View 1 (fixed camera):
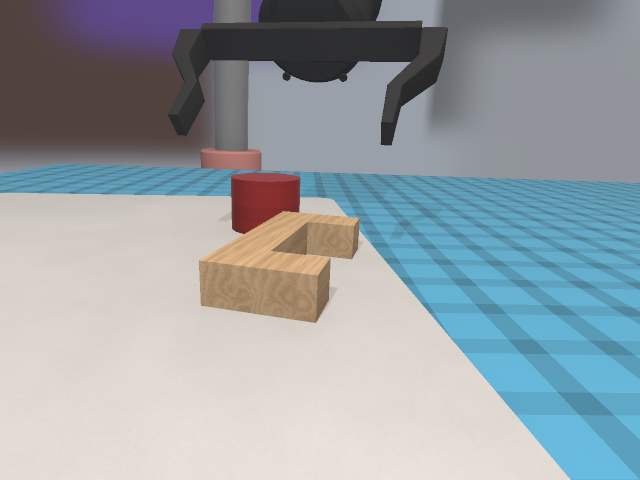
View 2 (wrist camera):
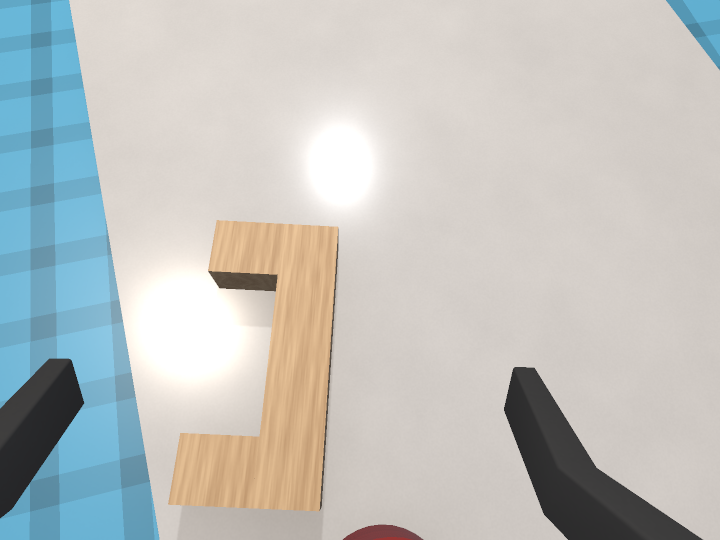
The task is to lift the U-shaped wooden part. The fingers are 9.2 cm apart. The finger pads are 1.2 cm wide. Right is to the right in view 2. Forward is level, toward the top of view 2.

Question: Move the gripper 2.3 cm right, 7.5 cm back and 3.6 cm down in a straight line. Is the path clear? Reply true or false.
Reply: true
